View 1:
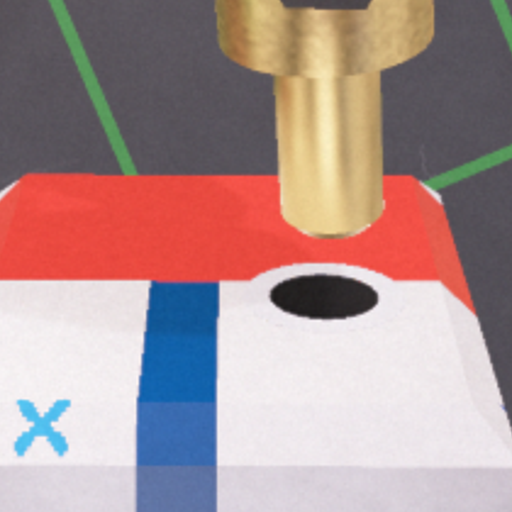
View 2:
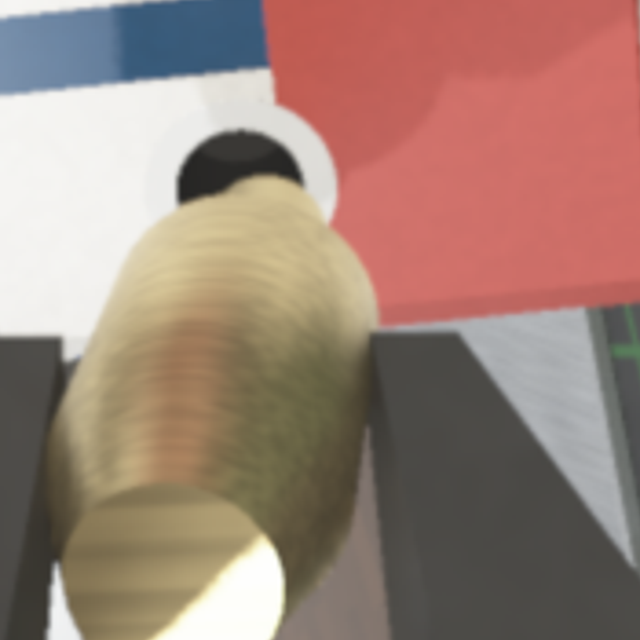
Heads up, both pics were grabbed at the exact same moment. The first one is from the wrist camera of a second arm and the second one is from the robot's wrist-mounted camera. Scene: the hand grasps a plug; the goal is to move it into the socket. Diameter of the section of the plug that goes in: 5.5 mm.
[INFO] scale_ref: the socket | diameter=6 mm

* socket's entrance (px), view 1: (323, 296)
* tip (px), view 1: (332, 221)
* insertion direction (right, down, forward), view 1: [0.00, 0.93, 0.37]
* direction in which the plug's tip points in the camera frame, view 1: [0.07, 0.88, 0.48]
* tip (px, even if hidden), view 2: (269, 229)
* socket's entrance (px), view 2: (239, 189)
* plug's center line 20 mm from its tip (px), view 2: (217, 415)
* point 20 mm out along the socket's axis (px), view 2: (247, 387)
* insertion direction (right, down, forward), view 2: [0.01, -0.29, 0.96]
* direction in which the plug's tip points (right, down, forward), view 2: [0.13, -0.24, 0.96]
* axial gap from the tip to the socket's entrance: 3.9 mm
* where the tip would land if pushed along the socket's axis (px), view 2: (267, 195)
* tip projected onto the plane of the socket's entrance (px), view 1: (331, 287)

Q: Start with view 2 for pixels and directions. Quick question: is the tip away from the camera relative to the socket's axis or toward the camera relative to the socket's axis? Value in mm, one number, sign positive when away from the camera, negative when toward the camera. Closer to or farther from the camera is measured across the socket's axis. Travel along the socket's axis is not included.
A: 0.4

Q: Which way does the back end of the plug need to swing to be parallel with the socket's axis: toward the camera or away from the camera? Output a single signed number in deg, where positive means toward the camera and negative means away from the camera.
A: -3

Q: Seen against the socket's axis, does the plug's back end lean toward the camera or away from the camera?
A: toward

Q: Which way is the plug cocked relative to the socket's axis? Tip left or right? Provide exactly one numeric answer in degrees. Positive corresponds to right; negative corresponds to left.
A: 7

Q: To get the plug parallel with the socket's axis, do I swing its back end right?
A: yes
